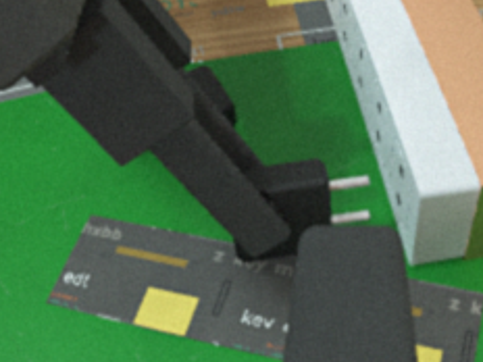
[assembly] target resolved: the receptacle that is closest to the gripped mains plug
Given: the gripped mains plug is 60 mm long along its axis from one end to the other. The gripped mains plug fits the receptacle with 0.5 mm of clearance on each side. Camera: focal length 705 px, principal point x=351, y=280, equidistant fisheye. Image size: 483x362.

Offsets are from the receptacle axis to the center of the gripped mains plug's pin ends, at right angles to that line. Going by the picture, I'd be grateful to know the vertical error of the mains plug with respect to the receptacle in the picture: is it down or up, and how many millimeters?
Down, 3.4 mm
